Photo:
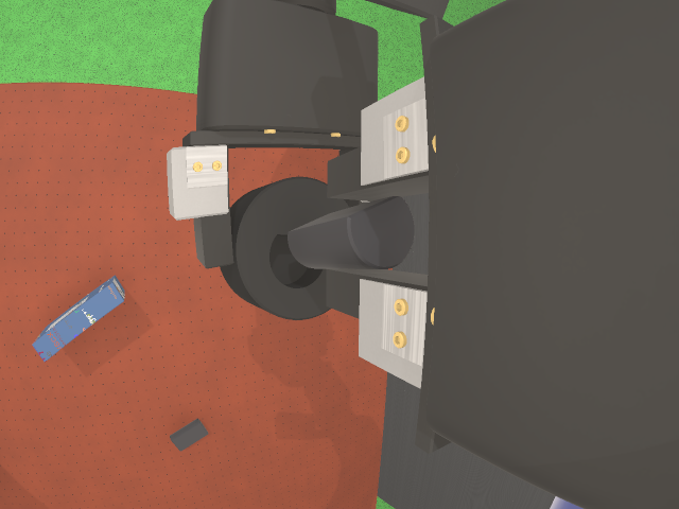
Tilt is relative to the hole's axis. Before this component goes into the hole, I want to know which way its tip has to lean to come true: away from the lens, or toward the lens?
Toward the lens
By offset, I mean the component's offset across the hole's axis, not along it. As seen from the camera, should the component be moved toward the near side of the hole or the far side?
near
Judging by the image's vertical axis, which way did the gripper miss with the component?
Up
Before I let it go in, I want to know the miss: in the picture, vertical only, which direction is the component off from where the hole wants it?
Up
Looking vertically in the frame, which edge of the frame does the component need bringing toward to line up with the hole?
The bottom edge
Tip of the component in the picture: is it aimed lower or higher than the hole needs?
lower
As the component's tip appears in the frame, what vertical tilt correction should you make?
Tip tilted up
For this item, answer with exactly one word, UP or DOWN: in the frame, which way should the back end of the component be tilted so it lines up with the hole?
DOWN
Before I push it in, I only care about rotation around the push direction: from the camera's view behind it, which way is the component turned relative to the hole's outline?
Counterclockwise
